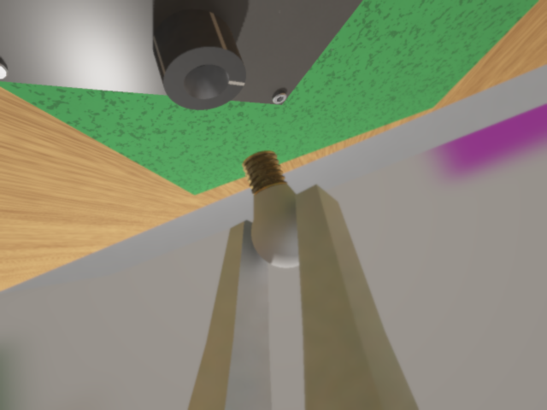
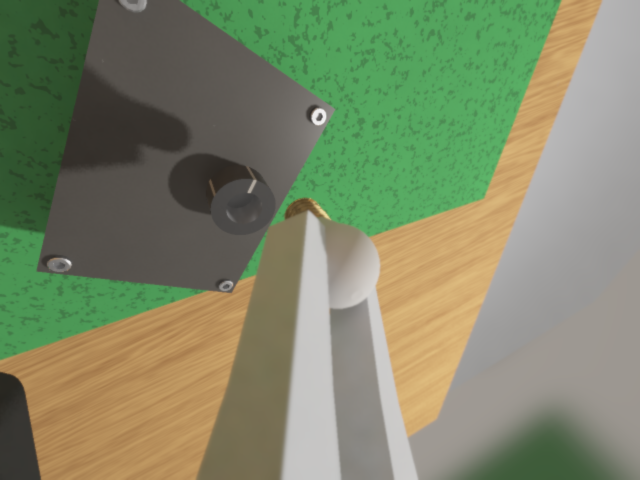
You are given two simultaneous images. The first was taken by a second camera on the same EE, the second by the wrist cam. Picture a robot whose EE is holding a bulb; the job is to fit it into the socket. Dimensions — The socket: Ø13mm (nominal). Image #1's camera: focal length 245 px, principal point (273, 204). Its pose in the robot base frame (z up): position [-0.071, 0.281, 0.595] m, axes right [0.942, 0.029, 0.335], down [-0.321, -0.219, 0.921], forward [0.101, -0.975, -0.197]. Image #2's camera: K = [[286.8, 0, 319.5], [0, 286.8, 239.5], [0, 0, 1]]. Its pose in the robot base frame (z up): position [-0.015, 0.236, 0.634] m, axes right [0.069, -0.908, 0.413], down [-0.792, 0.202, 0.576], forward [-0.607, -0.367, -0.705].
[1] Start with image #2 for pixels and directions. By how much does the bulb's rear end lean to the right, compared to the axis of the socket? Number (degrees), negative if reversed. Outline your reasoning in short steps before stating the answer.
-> Leading end at (301, 213)
30 mm back along its center line: (345, 278)
If it were straight, that would be at (347, 277)
The difference has a component of 2.1 px to the left
At about 4.17 px/mm, that's 2.1 / 4.17 = 0.5 mm
Its rear end leans asin(0.5 / 30) = 1° that way, so its leading end points to the right
Final answer: -1
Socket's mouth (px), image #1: (207, 83)
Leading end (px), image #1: (258, 159)
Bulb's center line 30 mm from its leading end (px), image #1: (291, 247)
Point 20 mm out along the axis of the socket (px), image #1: (227, 144)
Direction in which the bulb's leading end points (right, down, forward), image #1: [-0.34, -0.92, 0.22]
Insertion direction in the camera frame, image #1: [-0.34, -0.92, 0.20]
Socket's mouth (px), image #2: (244, 208)
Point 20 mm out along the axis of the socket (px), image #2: (259, 240)
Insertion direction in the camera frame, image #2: [-0.41, -0.58, 0.70]
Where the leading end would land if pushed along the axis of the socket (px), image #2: (280, 183)
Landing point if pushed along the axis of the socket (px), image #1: (238, 104)
